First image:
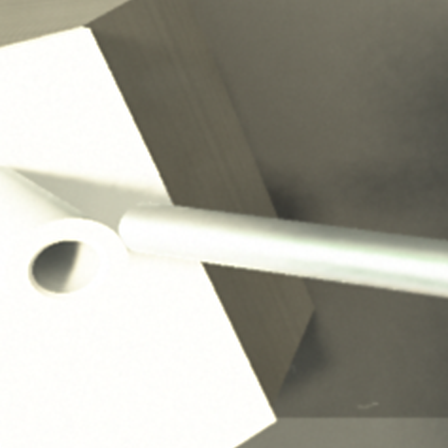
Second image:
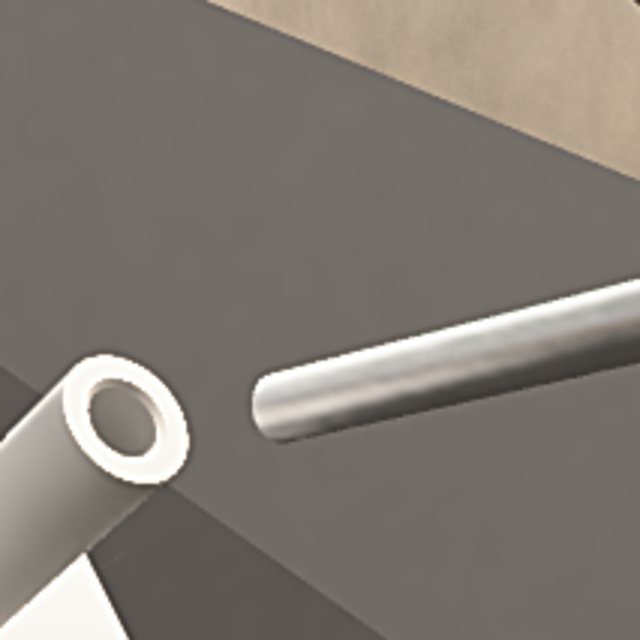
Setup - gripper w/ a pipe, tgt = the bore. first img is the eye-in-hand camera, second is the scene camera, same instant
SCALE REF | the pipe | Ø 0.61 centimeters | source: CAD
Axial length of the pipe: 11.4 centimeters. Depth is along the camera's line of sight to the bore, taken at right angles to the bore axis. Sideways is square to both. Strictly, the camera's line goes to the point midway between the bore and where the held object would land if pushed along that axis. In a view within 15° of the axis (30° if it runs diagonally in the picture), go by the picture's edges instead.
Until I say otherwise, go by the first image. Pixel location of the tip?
(144, 227)
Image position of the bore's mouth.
(69, 268)
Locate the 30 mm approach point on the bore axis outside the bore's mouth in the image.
(172, 343)
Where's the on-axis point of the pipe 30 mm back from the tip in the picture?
(353, 255)
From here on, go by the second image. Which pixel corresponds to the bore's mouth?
(126, 418)
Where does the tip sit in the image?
(279, 408)
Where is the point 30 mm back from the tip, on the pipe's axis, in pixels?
(531, 347)
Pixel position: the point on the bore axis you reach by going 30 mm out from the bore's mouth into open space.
(318, 236)
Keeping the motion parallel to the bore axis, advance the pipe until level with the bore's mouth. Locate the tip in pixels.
(207, 472)
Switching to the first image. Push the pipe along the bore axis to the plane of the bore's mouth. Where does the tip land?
(106, 205)
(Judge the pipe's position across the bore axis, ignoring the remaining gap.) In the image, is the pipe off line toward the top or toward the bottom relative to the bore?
Toward the top
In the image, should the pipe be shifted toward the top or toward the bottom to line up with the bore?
Toward the bottom
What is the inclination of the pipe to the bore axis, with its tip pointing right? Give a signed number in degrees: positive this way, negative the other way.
-20
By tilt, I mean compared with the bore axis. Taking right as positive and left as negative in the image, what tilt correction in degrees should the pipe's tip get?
20°
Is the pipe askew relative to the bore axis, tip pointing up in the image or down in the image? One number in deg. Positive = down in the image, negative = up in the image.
0
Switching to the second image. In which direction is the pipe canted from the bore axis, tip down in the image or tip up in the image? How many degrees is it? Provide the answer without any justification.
Up, 18°
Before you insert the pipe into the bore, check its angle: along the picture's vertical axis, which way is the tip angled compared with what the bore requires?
Up
